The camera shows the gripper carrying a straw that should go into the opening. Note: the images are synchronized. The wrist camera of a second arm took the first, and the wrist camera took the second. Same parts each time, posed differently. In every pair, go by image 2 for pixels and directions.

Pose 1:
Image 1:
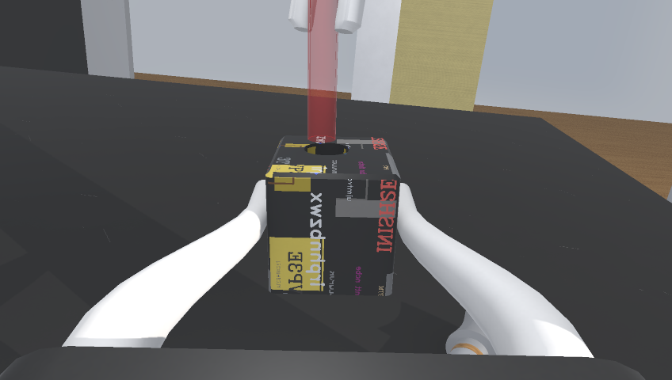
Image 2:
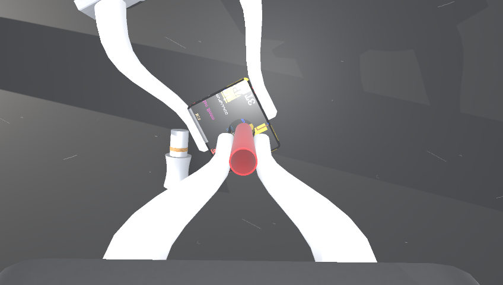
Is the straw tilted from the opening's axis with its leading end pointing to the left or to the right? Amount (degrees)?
0°
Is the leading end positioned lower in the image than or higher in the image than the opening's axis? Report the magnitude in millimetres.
higher, 1 mm
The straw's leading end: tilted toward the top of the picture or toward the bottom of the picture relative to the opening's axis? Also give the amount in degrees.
0°
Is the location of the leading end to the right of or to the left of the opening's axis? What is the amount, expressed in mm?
right, 1 mm
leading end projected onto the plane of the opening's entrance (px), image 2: (243, 130)
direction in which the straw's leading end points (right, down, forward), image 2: [-0.02, -0.15, 0.99]
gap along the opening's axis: 3 mm

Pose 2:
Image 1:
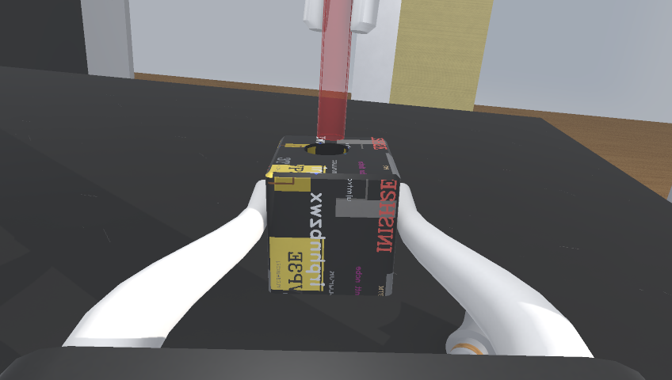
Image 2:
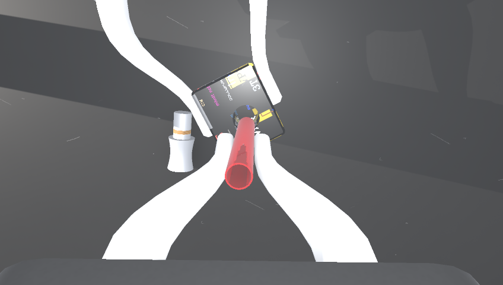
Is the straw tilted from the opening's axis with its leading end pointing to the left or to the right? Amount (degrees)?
right, 2°
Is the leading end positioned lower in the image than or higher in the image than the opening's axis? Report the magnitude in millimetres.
lower, 3 mm
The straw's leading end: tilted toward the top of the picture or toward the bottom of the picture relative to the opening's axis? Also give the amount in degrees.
up, 1°
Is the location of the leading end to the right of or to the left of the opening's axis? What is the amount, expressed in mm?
0 mm
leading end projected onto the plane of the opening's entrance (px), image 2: (246, 124)
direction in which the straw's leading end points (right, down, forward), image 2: [0.02, -0.24, 0.97]
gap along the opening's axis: 3 mm
